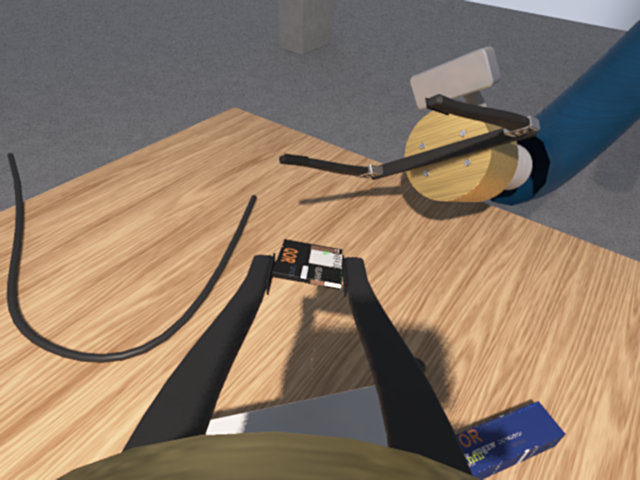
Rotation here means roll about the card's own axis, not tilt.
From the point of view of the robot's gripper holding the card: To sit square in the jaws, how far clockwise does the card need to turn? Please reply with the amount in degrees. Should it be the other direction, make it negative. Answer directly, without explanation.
-8
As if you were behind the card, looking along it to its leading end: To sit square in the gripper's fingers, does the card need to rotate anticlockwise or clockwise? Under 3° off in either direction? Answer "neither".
Anticlockwise
